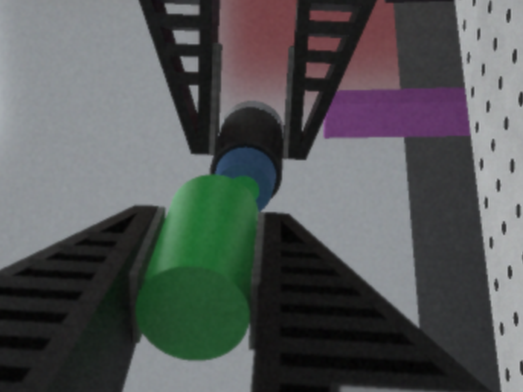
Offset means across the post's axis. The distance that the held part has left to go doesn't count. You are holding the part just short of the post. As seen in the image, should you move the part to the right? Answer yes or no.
Yes
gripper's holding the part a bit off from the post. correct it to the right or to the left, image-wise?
to the right
